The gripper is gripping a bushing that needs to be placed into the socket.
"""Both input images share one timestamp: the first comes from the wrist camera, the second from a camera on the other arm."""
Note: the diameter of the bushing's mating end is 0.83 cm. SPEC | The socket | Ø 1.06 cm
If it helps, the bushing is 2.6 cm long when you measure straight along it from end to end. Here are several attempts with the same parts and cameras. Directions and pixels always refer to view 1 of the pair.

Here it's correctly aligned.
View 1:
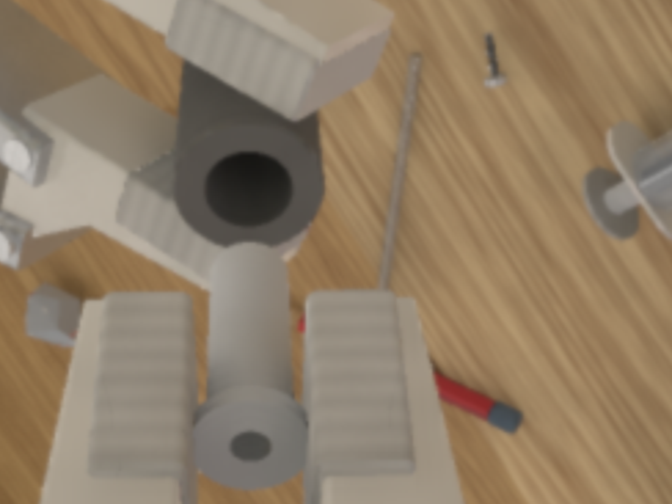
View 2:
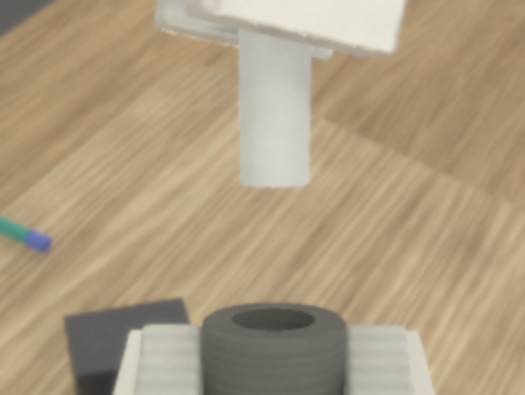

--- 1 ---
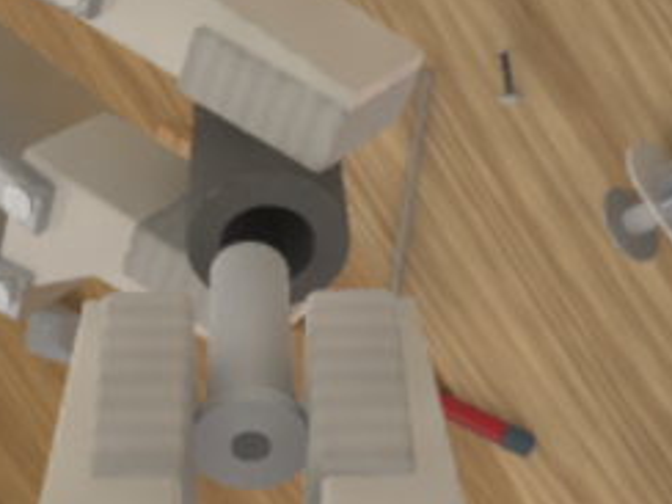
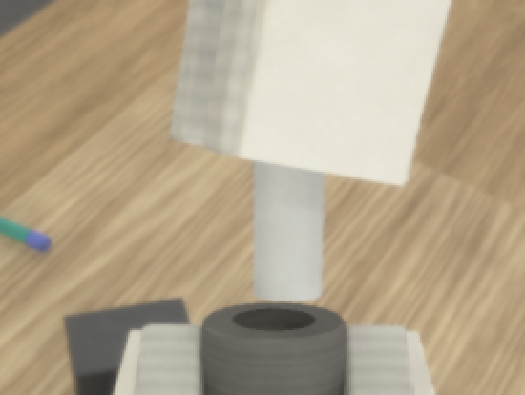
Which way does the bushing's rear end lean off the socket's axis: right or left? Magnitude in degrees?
0 degrees

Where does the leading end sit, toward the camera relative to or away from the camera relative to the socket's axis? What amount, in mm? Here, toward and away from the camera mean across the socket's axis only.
Away, 1.1 mm

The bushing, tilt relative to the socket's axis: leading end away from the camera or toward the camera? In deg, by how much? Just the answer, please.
0 degrees

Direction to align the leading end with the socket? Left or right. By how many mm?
Right, 2.1 mm

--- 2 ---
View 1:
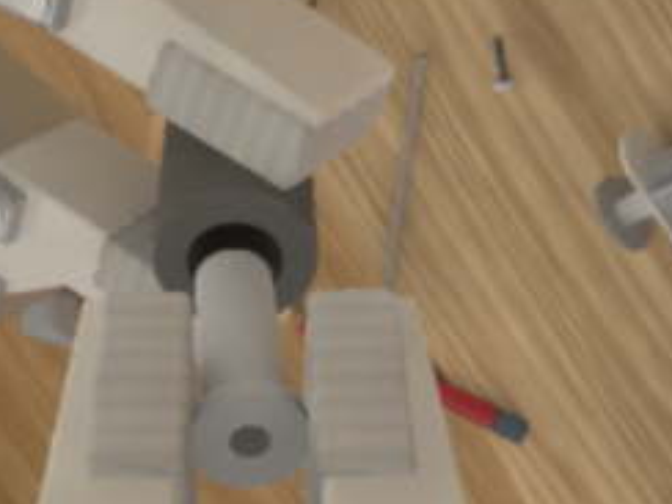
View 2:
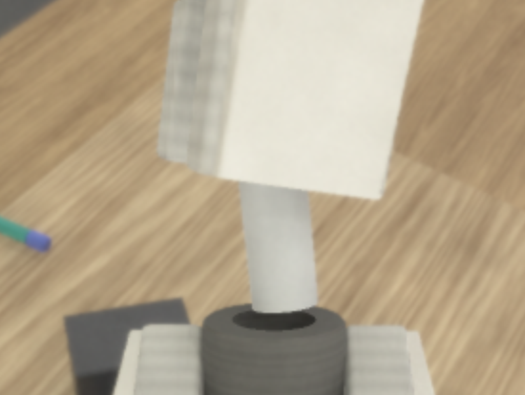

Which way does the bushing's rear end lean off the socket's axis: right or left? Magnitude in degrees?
Right, 4 degrees

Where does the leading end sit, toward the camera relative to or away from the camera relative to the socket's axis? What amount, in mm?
Away, 1.4 mm

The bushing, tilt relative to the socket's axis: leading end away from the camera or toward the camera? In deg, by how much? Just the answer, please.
Away, 5 degrees

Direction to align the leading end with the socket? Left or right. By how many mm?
Right, 0.1 mm
